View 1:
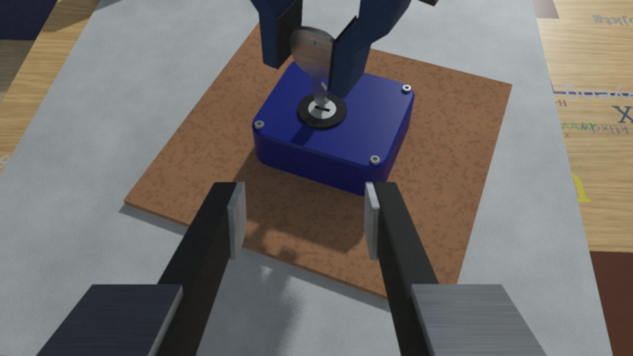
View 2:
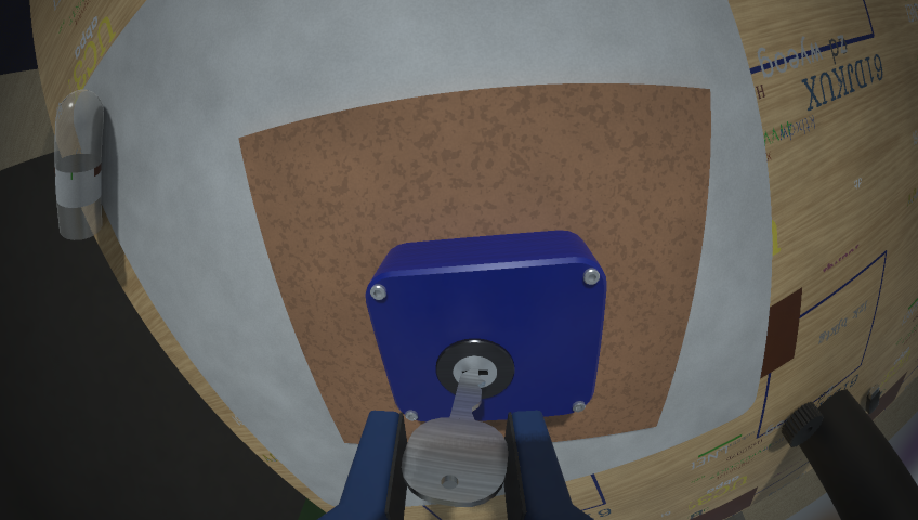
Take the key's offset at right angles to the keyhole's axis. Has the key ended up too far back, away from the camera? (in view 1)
Yes

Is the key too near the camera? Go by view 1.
No

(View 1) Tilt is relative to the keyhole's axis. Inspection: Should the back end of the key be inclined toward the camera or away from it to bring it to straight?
The back end should be inclined 2.1° toward the camera.

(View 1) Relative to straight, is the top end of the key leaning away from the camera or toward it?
It leans 2.1 degrees away from the camera.

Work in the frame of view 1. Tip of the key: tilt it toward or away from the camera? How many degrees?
Away, 2.1°

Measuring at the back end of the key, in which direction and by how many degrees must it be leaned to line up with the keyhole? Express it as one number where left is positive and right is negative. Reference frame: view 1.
-5.7°

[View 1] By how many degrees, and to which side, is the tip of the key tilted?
5.7° to the right

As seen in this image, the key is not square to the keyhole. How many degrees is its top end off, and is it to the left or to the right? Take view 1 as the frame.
5.7 degrees, to the left

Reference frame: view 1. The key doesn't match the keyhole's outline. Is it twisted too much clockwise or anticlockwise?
clockwise

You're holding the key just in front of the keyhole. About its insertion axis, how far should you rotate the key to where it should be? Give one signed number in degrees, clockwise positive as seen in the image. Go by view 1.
-6.8°

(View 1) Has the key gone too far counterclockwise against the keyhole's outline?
No
